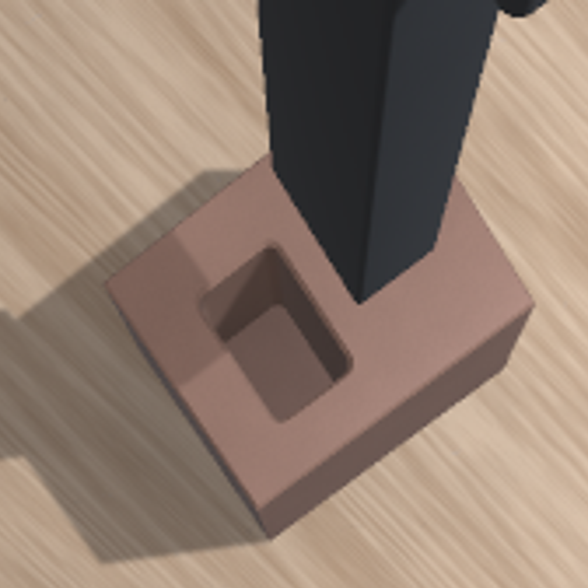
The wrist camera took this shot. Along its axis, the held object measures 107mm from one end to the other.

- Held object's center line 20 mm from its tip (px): (359, 144)
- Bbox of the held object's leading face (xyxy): [278, 115, 428, 300]
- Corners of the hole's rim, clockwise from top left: (194, 299), (271, 239), (353, 365), (277, 423)
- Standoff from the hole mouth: 30.5 mm
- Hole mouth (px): (274, 332)
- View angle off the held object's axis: 25°
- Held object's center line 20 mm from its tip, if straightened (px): (356, 139)
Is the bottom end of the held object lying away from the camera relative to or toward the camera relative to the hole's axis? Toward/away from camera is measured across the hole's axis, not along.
Away
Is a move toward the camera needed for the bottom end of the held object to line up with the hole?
Yes
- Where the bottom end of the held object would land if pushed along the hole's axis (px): (351, 288)
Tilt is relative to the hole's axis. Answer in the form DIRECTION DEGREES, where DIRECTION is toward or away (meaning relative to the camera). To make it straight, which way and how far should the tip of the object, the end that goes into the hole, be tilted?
toward 2
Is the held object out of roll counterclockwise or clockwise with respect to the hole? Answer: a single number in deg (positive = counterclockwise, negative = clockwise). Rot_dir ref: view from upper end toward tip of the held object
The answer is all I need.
0
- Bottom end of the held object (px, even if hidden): (354, 209)
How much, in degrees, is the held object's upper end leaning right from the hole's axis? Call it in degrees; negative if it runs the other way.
1
